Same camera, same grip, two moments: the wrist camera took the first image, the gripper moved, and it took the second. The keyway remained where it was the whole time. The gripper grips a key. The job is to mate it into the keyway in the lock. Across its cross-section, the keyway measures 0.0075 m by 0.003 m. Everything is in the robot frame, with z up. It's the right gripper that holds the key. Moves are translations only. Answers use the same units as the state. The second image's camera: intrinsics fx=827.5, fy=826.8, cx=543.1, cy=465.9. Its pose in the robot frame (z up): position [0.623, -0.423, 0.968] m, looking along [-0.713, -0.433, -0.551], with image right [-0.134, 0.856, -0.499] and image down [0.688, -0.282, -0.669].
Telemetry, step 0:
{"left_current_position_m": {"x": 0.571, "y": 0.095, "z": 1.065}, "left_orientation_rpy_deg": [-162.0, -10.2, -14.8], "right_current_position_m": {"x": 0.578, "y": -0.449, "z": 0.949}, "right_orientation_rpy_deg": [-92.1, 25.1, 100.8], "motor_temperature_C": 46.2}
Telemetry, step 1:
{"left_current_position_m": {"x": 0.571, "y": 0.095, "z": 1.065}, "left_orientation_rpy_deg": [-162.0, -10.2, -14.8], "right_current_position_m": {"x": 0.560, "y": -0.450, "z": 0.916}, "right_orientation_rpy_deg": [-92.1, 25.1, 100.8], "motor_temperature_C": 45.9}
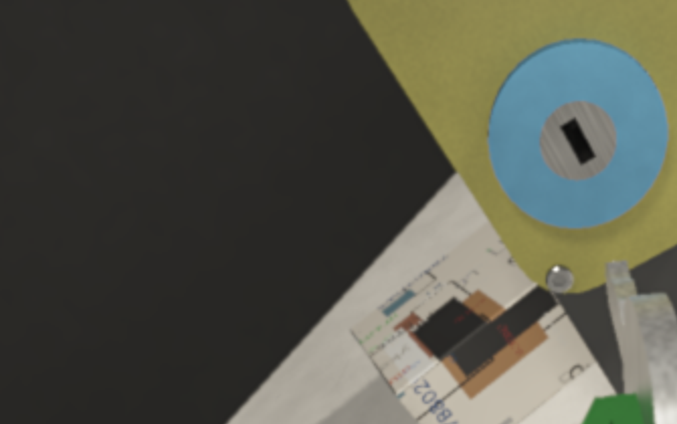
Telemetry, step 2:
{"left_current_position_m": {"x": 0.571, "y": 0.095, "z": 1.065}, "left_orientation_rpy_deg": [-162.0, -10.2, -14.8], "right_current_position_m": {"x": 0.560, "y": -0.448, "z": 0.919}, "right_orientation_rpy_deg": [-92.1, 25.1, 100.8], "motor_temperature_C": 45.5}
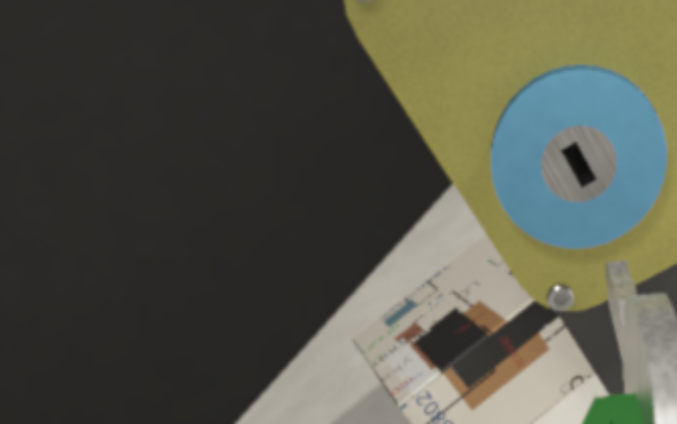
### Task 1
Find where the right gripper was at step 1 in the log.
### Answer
{"x": 0.560, "y": -0.450, "z": 0.916}
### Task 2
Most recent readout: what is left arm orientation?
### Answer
[-162.0, -10.2, -14.8]
